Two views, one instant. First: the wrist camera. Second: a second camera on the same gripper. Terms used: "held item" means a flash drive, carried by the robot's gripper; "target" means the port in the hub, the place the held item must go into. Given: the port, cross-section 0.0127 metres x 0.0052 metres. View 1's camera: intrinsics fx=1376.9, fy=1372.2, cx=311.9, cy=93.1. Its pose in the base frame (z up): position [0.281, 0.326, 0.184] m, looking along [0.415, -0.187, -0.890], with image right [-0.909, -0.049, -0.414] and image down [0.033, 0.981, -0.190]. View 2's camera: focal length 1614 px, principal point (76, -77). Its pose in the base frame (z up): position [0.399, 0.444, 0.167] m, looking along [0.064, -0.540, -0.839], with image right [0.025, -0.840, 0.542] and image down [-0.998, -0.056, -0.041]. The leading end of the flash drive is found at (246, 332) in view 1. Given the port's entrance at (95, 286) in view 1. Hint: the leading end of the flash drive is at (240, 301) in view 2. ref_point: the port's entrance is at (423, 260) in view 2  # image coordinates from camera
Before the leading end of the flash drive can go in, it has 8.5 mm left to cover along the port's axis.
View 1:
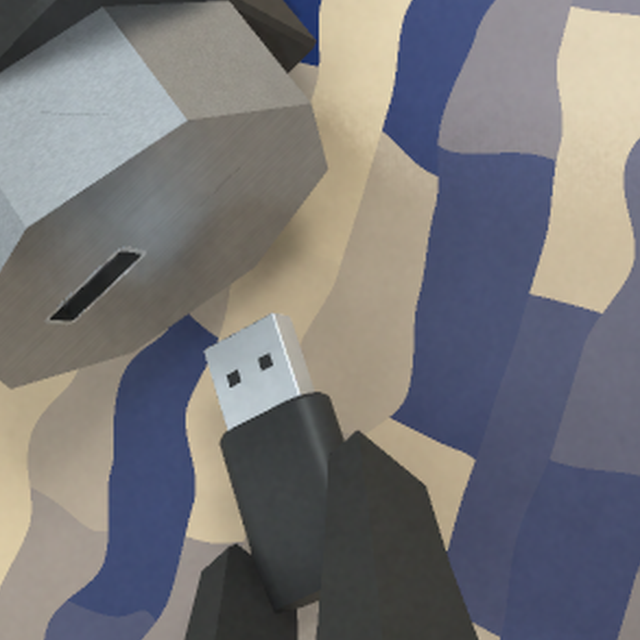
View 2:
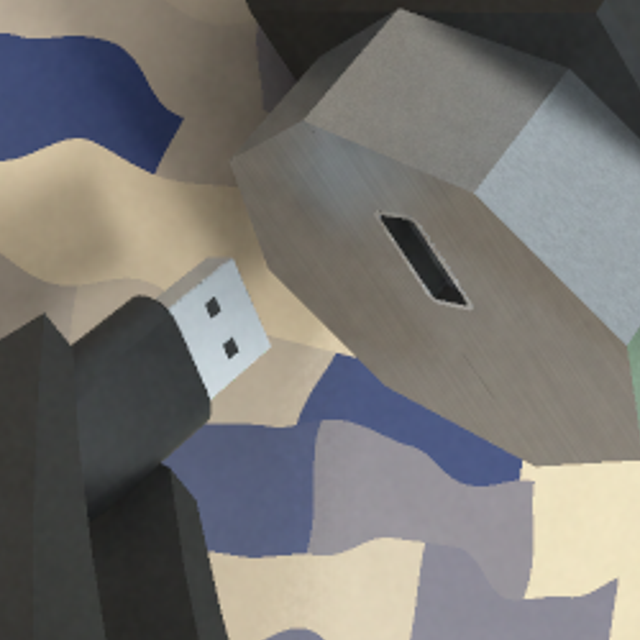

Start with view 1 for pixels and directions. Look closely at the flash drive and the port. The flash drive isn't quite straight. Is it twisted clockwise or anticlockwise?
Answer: anticlockwise
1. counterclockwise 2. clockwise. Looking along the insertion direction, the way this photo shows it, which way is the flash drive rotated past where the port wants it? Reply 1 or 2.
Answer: 1
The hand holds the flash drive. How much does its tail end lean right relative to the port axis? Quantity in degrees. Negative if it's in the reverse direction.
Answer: -17
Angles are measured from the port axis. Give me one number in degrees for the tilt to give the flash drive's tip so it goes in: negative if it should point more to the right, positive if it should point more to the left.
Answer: +17°
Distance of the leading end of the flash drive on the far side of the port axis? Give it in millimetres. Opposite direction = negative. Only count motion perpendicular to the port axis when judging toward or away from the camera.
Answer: +22.3
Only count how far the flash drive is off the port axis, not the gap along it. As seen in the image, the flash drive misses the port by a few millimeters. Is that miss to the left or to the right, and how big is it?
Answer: To the right, 12.4 mm
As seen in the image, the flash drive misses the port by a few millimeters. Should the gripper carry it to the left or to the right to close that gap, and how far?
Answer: To the left, 12.4 mm
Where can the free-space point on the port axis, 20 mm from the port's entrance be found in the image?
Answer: (183, 419)
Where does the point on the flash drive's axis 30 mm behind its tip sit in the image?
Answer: (315, 551)
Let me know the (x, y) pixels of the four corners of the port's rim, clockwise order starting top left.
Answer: (47, 319), (120, 250), (142, 254), (72, 321)
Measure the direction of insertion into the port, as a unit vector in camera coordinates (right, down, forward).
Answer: [-0.57, -0.71, 0.42]
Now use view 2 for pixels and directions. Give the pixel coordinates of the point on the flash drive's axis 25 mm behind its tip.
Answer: (93, 423)
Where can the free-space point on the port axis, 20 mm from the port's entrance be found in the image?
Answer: (314, 402)
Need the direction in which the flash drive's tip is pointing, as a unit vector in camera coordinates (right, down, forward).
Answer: [0.70, -0.39, 0.61]
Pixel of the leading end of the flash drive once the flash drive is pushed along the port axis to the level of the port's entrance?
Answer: (282, 249)
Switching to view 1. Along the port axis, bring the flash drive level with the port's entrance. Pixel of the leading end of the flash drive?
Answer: (212, 284)
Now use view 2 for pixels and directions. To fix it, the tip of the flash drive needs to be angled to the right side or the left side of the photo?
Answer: It needs to be angled to the left side.
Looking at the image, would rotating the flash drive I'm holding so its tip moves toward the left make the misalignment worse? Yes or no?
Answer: No
